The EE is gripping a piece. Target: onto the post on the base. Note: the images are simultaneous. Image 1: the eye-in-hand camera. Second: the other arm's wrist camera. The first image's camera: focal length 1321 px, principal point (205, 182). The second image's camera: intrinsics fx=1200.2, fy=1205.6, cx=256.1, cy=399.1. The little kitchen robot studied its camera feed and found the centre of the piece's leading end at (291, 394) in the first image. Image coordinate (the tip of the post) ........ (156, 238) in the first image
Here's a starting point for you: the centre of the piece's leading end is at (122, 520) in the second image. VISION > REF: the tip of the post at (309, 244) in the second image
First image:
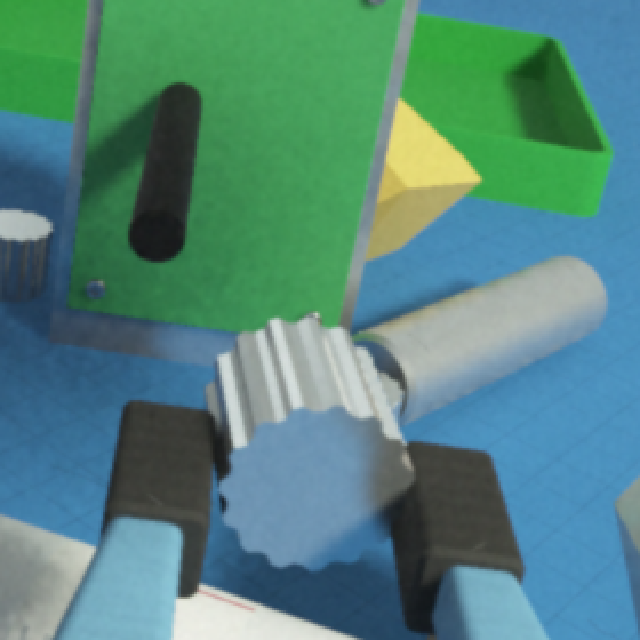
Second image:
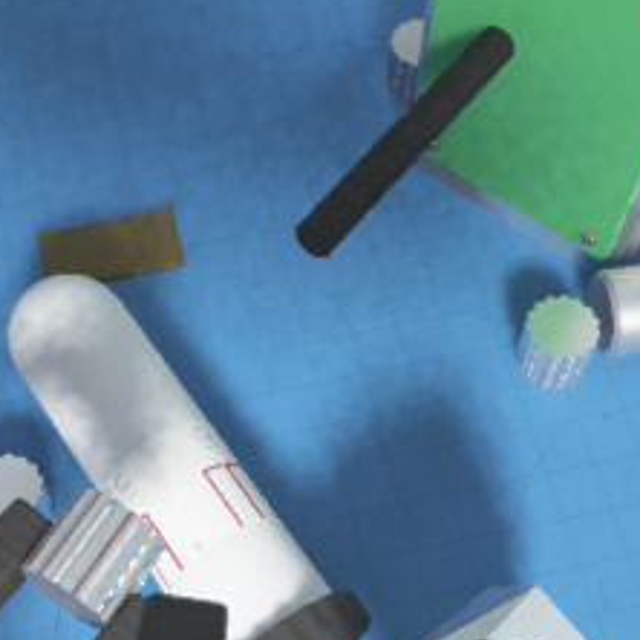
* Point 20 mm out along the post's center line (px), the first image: (145, 299)
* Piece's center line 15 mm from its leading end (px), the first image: (316, 488)
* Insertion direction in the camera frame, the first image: [0.04, -0.36, 0.93]
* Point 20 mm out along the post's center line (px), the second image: (243, 314)
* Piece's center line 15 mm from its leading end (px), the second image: (65, 599)
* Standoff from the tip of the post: 67.8 mm
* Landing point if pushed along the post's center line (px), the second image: (381, 235)
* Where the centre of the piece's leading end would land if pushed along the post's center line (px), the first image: (280, 148)

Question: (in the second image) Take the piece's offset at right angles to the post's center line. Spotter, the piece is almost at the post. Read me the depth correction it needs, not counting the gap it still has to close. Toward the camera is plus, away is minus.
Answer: -21.0 mm

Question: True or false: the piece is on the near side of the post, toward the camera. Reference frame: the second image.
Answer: True

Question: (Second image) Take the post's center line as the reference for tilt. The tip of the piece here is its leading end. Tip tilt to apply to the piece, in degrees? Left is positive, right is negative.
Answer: -6°

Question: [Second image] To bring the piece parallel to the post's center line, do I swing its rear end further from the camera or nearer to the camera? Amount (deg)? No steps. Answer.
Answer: Further, 3 deg
